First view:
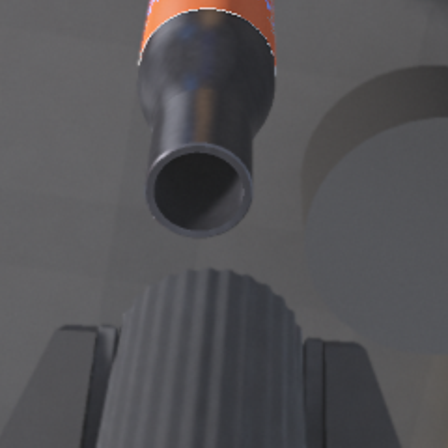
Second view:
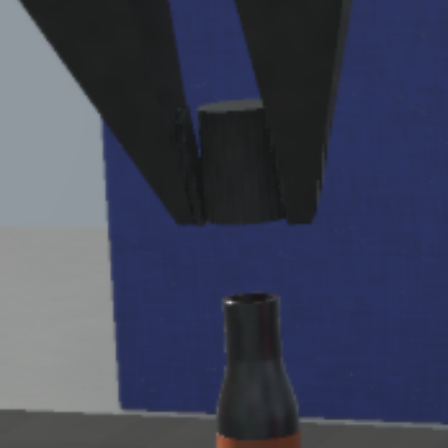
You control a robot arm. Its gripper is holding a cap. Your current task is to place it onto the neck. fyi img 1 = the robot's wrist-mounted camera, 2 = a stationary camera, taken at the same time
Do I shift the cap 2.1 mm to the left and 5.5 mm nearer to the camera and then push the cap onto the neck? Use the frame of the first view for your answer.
Yes. It's already straight, so go ahead.
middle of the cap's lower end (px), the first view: (210, 346)
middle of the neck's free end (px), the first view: (198, 192)
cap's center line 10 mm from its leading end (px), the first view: (204, 423)
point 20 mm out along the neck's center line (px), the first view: (189, 311)
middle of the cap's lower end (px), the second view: (249, 217)
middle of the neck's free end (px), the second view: (250, 297)
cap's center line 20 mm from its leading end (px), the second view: (240, 120)
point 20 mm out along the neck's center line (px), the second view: (244, 201)
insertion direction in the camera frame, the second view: [0.07, 0.99, 0.10]
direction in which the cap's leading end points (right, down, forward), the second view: [0.10, 0.99, 0.09]
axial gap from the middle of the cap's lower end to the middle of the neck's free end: 17.6 mm
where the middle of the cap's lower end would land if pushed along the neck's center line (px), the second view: (254, 302)
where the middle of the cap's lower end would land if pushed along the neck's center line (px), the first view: (216, 238)
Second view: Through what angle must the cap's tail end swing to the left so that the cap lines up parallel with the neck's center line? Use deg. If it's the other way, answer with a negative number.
-2
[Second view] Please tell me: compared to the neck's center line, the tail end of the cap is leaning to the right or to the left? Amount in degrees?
left, 2°
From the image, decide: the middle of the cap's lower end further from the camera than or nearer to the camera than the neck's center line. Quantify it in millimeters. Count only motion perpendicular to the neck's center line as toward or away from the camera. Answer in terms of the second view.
nearer, 5.8 mm
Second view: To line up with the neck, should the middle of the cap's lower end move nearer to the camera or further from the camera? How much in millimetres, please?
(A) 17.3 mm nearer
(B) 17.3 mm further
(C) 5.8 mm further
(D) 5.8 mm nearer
C
